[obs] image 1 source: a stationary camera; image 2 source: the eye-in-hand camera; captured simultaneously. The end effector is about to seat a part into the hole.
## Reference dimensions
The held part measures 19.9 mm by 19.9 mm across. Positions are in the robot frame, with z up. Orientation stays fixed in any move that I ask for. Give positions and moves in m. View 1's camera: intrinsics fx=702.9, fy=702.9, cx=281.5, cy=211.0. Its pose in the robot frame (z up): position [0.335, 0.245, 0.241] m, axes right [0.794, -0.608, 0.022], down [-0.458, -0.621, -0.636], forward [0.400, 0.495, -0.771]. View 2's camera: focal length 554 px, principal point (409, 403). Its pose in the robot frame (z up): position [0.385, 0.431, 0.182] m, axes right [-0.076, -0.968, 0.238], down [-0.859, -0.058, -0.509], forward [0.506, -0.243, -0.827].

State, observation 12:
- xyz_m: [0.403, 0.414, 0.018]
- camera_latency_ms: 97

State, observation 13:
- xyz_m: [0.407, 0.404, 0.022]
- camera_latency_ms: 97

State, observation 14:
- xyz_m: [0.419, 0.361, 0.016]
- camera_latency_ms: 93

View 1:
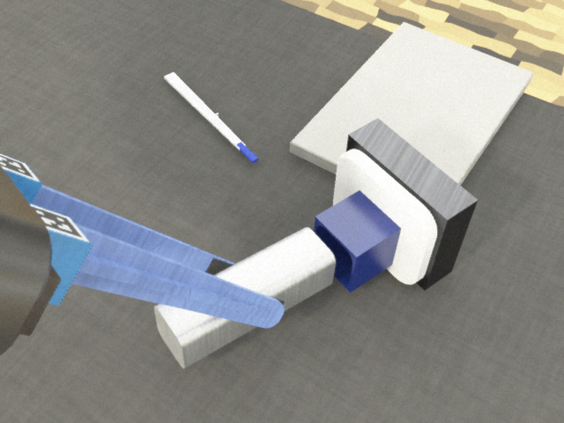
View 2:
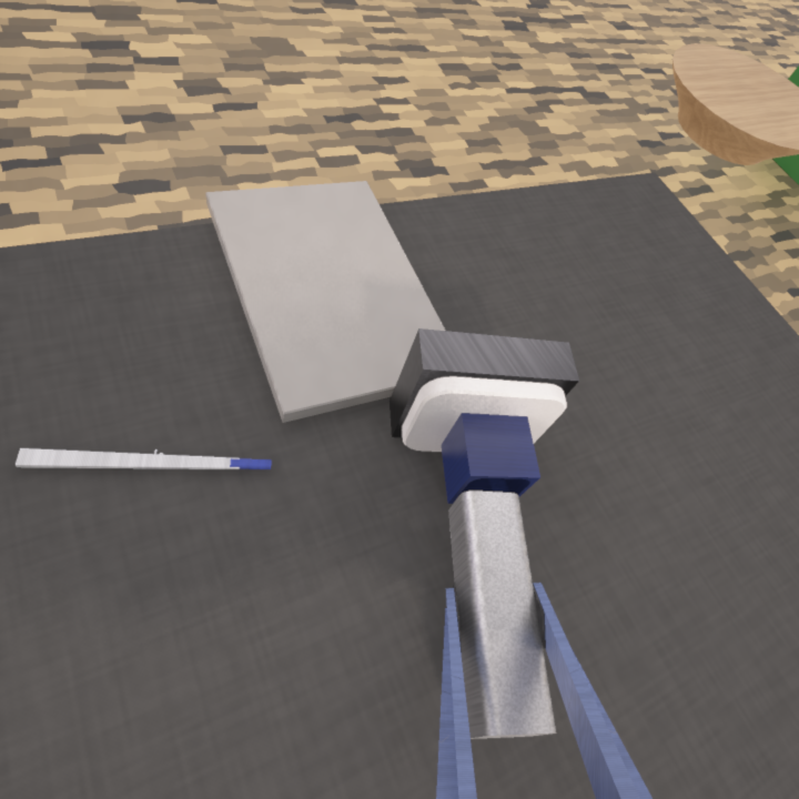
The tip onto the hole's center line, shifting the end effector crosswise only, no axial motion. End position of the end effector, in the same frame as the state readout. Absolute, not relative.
[0.419, 0.357, 0.017]
